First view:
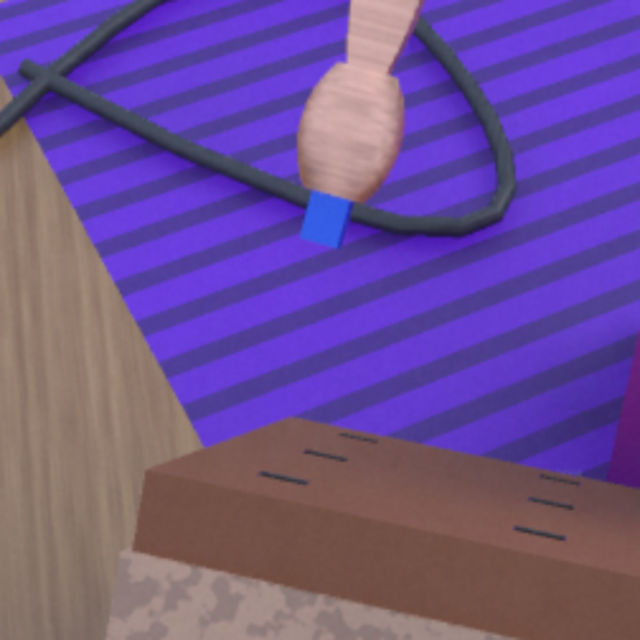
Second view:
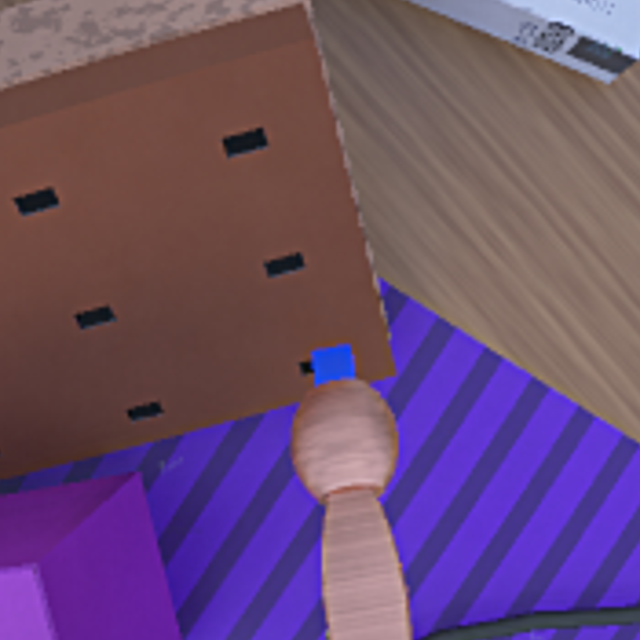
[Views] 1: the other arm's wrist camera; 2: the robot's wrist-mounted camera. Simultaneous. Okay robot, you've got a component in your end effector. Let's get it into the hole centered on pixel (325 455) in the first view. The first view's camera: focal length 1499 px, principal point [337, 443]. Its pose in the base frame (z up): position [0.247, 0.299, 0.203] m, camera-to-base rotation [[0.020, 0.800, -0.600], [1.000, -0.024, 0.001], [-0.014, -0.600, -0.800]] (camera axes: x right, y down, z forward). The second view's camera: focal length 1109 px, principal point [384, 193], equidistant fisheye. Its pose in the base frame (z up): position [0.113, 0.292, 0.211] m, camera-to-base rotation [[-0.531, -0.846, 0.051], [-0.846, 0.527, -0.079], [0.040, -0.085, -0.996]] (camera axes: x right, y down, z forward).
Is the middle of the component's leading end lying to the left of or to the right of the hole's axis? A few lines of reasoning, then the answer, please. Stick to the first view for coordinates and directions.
Tip at [320, 243], hole at [325, 455]
Gap along the axis ≈ 29.0 mm
Pushed straight in, it lands at [281, 457]
Its miss has a component of 42.8 px to the left
Scale that way ≈ 7.23 px/mm
Offset = 42.8 / 7.23 = 5.9 mm
Answer: Left
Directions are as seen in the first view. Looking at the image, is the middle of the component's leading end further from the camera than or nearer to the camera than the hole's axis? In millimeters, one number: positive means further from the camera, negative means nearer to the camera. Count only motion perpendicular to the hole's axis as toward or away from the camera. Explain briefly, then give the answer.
The first view: tip at [320, 243], hole at [325, 455]
The second view: tip at [332, 353], hole at [284, 265]
Let g be the gap along the axis, d the offset away from the first view's camera, and s the offset to the right in the first view
s ≈ -5.9 mm
In the first view it looks 27.4 mm out along the axis: 0.99 g + 0.14 d = 27.4
In the second view it looks 13.1 mm out along the axis: 0.7 g + 0.69 d + 0.18 s = 13.1
Solving: g = 28.9 mm, d = -8.8 mm
Answer: -8.8
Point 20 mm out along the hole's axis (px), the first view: [351, 315]
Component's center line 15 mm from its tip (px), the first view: [350, 132]
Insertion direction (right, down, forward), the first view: [-0.18, 0.97, 0.13]
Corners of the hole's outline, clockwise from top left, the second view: [264, 262], [300, 252], [304, 268], [269, 277]
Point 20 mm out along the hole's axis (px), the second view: [306, 357]
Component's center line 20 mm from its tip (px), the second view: [348, 475]
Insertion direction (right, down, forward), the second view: [-0.22, -0.64, 0.74]
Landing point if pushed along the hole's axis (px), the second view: [296, 214]
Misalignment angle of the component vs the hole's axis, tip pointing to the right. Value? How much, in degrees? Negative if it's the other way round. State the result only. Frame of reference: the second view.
+5
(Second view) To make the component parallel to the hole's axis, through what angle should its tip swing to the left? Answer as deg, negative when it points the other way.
+5
